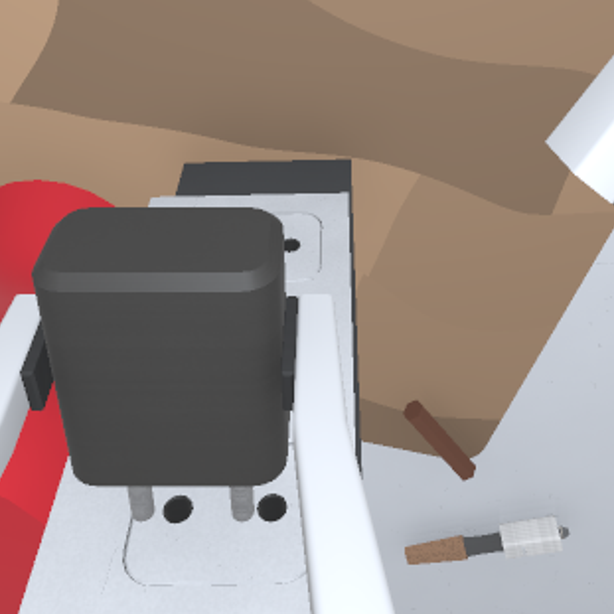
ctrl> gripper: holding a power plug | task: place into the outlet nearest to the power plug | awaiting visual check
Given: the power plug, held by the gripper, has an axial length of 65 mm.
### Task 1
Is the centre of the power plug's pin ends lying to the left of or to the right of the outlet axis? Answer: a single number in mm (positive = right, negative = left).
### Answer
-6.1
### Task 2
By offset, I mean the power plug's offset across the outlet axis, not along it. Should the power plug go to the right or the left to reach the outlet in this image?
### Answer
The right
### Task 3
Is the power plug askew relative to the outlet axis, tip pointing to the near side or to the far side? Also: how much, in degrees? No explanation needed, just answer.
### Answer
near side, 1 degree
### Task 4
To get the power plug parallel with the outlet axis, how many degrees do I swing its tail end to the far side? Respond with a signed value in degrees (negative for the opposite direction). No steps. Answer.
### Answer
-1
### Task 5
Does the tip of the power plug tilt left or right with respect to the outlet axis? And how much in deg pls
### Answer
left, 2 degrees
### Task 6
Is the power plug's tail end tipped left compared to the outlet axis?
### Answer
no
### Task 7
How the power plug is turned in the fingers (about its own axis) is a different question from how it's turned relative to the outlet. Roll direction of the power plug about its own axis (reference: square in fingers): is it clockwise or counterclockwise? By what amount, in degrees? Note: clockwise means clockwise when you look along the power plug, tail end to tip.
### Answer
0 degrees
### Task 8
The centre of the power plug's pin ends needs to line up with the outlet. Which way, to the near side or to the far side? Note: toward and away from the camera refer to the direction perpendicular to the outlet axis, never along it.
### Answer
far side
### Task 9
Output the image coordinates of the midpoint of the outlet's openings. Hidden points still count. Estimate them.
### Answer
x=224, y=508
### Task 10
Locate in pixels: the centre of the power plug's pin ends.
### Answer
x=193, y=512
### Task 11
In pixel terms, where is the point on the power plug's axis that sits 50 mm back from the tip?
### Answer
x=169, y=313
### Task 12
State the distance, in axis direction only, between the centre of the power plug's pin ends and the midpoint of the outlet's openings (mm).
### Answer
7.9 mm
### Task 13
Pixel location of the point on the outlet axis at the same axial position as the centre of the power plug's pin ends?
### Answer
x=221, y=483
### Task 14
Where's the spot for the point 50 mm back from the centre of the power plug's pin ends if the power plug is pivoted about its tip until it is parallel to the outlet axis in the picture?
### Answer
x=160, y=319
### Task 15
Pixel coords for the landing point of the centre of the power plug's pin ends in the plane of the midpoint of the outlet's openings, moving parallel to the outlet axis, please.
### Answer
x=197, y=538
